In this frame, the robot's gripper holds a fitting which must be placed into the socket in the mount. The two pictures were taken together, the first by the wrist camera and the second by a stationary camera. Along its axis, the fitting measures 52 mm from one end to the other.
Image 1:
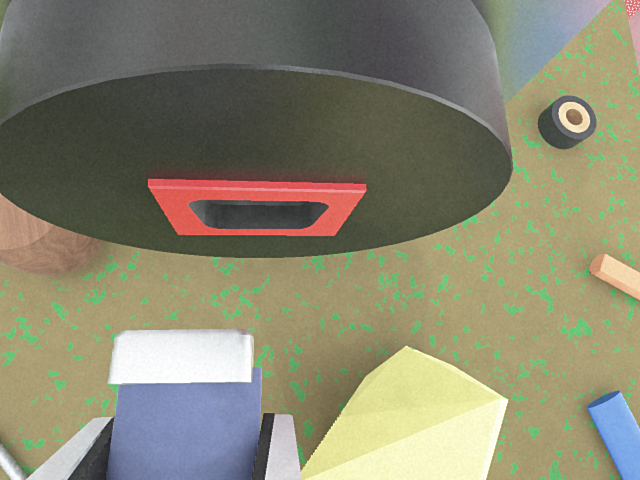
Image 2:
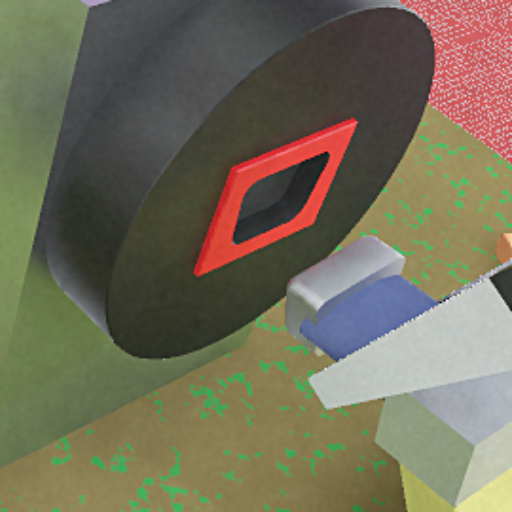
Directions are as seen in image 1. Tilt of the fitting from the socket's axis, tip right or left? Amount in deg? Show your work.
Tip at (194, 336)
20 mm back along its center line: (185, 442)
If it were straight, that would be at (191, 441)
The difference has a component of 4.7 px left
At about 5.41 px/mm, that's 4.7 / 5.41 = 0.9 mm
Its rear end leans asin(0.9 / 20) = 3° that way, so its tip points right
Answer: Right, 3 deg

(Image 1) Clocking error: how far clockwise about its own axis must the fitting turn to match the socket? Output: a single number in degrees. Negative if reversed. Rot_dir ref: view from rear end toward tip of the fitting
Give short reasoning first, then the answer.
Across its tip, its midline runs from (135, 337) to (254, 335)
Matched to the socket, that would run from (131, 335) to (255, 336)
So it's rolled about 10° counterclockwise
Answer: 10

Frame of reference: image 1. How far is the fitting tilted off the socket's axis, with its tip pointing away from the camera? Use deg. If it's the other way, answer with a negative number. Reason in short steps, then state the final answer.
If it were straight, the fitting would be seen about 88° from end-on
It's seen about 82° from end-on
Its rear end leans 88 - 82 = 6° closer to the camera, so its tip points farther from the camera
Answer: 6

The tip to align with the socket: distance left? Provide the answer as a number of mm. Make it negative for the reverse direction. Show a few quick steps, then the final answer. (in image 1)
Tip at (194, 336), socket at (259, 216)
Gap along the axis ≈ 26.4 mm
Pushed straight in, it lands at (199, 214)
Its miss has a component of 60.5 px left
Scale that way ≈ 4.54 px/mm
Offset = 60.5 / 4.54 = 13.3 mm
Answer: -13.3
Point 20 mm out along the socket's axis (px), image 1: (259, 304)
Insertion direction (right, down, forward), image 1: [-0.04, -0.97, 0.25]
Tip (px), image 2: (324, 284)
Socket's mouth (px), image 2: (278, 200)
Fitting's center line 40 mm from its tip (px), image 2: (473, 396)
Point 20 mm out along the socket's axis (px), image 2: (340, 251)
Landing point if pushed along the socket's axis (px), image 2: (240, 213)

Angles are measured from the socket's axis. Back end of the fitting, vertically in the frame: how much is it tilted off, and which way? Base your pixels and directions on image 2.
3°, up

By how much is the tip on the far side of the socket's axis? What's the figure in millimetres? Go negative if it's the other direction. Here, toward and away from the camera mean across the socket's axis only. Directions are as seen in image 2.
-10.7

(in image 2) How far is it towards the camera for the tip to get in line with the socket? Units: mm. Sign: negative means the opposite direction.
-10.7
